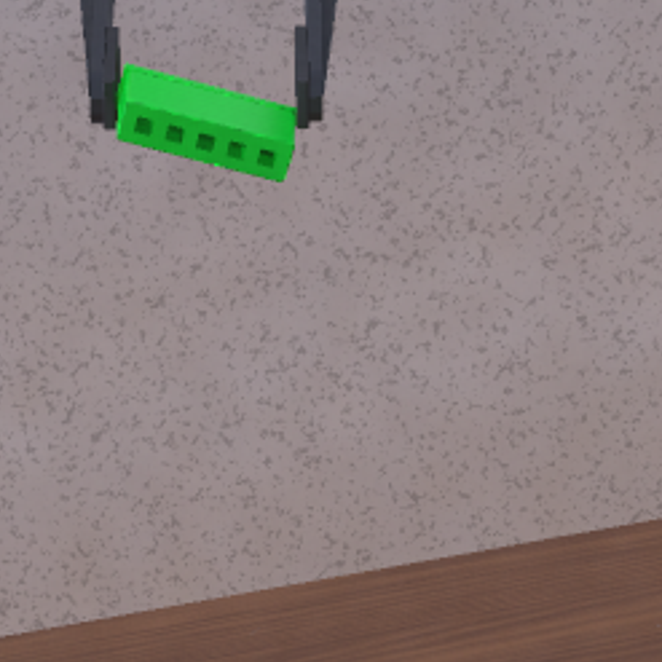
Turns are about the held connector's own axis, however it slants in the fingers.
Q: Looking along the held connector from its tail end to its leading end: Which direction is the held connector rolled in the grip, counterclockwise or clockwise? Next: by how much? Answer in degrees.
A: Counterclockwise, 16.4 deg
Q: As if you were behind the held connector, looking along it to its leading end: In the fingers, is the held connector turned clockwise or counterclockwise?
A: Counterclockwise
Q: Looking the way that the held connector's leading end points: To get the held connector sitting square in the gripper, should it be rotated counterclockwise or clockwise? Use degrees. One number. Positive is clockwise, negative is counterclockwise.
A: +16.4
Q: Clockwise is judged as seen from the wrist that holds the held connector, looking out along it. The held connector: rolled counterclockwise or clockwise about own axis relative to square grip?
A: Counterclockwise
